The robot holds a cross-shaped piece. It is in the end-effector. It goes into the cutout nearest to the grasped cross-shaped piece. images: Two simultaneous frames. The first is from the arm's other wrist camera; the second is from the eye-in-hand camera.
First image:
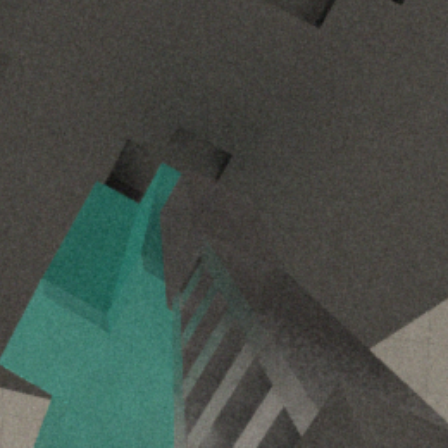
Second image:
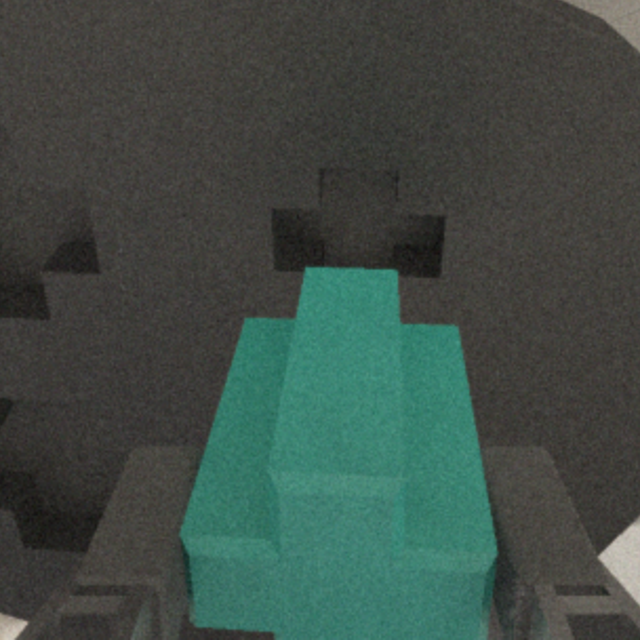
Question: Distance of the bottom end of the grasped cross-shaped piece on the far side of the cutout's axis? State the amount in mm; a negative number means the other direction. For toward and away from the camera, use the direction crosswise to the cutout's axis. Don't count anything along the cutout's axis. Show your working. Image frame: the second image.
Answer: The second image: leading end at [350, 352], cutout at [357, 244]
The first image: leading end at [155, 247], cutout at [173, 197]
Let g be the gap along the axis, d the offset away from the second image's camera, and s the offset to the right in the second image
s ≈ 0.0 mm
In the second image it looks 16.3 mm out along the axis: 0.58 g + 0.82 d = 16.3
In the first image it looks 0.0 mm across the axis (right is positive): -0.98 d - 0.19 s = 0.0
Solving: g = 28.1 mm, d = 0.0 mm
Final answer: 0.0
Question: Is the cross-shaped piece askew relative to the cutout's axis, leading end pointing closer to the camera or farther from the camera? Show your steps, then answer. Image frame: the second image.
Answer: If it were straight, the cross-shaped piece would be seen about 44° from end-on
It's seen about 39° from end-on
Its rear end leans 44 - 39 = 5° closer to the camera, so its leading end points farther from the camera
Final answer: Farther
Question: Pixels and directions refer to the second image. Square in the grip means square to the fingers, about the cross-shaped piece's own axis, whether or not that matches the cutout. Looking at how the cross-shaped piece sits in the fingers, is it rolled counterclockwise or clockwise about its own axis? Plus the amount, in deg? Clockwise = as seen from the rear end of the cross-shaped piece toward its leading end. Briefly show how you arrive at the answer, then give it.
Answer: Across its leading end, its midline runs from [257, 348] to [445, 356]
Square in the fingers, that would run from [257, 348] to [445, 356]
So it's rolled about 0°
Final answer: 0°
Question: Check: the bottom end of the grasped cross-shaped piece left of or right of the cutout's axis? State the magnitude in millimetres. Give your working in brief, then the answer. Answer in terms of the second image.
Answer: Leading end at [350, 352], cutout at [357, 244]
Gap along the axis ≈ 28.4 mm
Pushed straight in, it lands at [357, 244]
Its miss has a component of 0.2 px right
Scale that way ≈ 5.22 px/mm
Offset = 0.2 / 5.22 = 0.0 mm
Final answer: 0.0 mm
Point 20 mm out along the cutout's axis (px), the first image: [161, 230]
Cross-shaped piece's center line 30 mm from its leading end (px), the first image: [136, 351]
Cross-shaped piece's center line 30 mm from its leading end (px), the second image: [339, 532]
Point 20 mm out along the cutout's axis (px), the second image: [352, 314]
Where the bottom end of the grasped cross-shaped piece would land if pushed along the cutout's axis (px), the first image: [173, 197]
